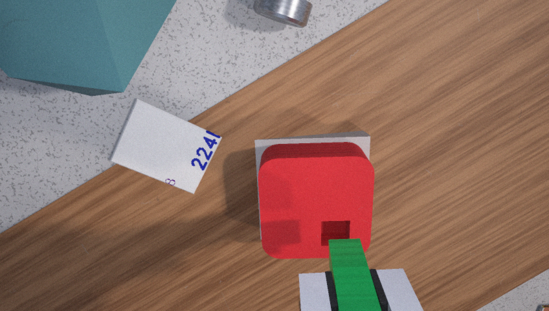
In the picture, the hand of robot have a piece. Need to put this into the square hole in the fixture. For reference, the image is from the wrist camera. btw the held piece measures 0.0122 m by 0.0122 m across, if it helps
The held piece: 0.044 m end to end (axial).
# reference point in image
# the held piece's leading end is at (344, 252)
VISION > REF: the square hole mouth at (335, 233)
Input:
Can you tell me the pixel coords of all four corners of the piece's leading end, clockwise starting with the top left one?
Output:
(328, 239), (359, 238), (359, 264), (329, 265)

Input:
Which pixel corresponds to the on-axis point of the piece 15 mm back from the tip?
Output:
(349, 277)

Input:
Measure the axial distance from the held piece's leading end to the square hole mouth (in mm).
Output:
21 mm

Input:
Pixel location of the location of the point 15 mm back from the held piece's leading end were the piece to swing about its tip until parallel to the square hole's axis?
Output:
(351, 277)

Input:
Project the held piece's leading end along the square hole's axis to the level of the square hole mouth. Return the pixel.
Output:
(336, 224)

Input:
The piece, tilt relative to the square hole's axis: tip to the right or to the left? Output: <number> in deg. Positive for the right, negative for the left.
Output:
2

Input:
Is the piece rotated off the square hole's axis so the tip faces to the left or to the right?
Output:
Right

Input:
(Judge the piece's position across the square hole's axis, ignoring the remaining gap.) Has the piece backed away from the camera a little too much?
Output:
No

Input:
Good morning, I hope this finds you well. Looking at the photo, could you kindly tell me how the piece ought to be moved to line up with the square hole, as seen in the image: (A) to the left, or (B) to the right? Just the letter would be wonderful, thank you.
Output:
A

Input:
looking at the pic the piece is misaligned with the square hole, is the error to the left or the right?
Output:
to the right

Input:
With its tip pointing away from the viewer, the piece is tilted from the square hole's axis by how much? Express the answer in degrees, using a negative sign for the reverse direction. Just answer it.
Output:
0

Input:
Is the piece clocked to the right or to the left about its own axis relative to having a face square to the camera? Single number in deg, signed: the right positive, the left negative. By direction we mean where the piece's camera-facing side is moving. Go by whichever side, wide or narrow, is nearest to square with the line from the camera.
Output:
9
